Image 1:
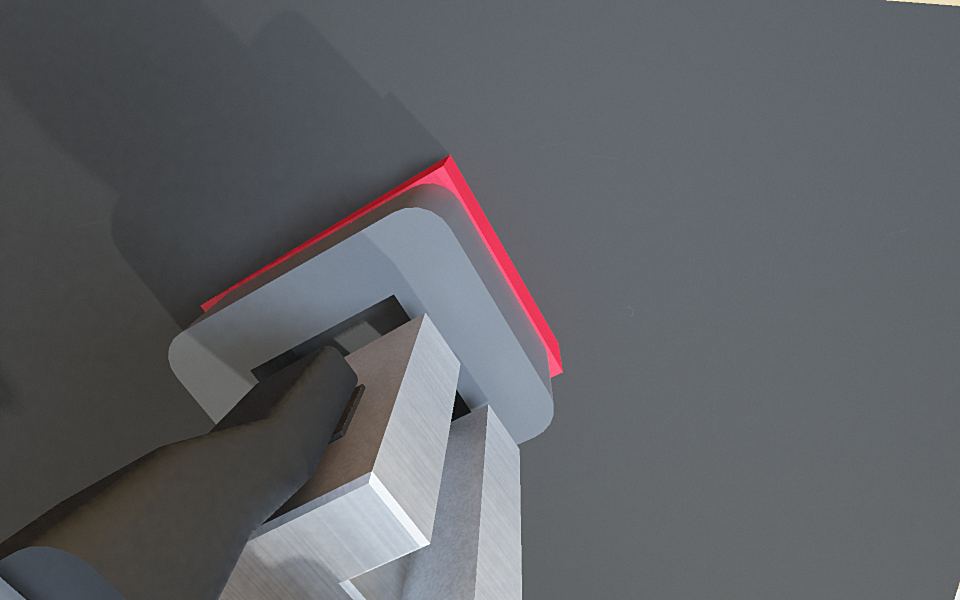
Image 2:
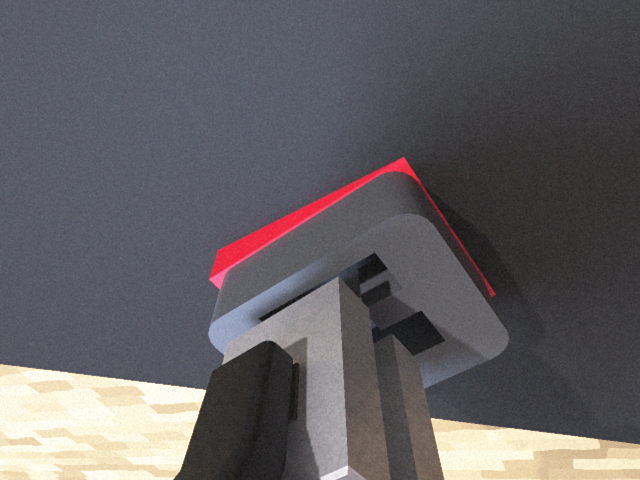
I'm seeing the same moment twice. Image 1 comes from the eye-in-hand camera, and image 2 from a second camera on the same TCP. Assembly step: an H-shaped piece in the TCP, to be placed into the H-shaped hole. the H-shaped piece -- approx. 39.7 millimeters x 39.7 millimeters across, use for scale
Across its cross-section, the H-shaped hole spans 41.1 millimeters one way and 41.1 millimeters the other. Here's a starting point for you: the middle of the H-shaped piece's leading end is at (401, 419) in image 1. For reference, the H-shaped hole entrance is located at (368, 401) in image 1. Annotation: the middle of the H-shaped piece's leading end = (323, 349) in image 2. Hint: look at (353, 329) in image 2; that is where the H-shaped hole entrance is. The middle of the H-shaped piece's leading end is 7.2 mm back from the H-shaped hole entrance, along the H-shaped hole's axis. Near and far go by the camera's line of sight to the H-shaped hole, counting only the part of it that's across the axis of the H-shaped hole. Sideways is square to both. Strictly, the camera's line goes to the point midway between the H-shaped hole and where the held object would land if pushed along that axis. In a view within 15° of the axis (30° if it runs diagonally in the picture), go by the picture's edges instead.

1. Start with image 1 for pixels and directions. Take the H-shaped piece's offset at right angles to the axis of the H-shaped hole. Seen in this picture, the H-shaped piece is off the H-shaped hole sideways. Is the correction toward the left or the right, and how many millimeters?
Toward the left, 8.6 mm
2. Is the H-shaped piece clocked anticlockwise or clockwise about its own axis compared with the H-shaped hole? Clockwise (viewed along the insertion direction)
Anticlockwise
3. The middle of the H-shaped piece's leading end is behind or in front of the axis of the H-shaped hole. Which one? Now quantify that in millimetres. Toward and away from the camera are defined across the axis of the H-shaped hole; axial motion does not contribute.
3.2 mm in front
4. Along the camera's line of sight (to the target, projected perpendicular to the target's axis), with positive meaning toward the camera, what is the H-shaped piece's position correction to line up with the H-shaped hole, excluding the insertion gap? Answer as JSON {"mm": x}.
{"mm": -3.2}
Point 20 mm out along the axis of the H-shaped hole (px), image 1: (347, 452)
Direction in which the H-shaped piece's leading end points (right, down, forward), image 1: [0.05, -0.38, 0.92]
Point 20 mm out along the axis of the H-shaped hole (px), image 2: (358, 382)
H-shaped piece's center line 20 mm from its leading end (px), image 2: (324, 407)
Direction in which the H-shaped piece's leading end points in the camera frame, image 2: [0.00, -0.55, 0.84]
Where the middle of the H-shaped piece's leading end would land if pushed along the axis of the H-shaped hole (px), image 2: (323, 332)
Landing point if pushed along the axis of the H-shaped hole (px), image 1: (406, 402)
